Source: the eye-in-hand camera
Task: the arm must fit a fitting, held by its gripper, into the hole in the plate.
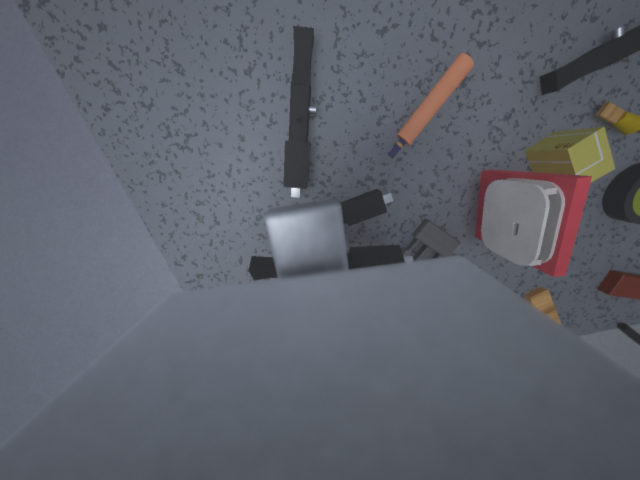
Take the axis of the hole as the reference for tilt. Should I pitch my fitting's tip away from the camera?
No.
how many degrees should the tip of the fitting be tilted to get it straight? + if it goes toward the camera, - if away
+2°
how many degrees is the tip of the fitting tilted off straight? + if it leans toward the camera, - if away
-2°
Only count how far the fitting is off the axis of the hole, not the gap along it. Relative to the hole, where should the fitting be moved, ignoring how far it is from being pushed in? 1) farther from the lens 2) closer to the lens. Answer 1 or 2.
2
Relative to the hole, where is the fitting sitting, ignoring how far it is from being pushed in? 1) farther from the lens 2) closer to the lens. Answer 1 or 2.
1
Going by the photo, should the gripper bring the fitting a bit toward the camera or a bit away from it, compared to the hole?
A bit toward the camera, 2 mm.
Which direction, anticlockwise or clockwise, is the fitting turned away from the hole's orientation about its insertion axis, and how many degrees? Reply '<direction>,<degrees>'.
clockwise,30
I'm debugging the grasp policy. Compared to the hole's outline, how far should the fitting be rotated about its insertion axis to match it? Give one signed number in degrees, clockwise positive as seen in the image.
-30°
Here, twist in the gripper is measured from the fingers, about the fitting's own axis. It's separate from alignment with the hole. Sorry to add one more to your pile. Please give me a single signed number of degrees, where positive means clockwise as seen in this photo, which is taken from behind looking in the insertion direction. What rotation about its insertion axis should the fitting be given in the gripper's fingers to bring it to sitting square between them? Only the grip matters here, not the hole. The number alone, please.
-30
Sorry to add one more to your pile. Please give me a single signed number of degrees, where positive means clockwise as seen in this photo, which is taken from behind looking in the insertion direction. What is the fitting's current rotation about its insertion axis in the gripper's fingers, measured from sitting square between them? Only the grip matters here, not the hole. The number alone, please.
30
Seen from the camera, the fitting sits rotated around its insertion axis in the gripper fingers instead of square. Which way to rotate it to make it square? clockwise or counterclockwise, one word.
counterclockwise
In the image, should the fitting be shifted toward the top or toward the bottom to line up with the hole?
Toward the top
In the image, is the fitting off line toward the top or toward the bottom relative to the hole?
Toward the bottom
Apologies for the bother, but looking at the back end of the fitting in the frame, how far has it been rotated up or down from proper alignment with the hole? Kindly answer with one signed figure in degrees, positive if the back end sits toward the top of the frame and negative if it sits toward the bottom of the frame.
+5°
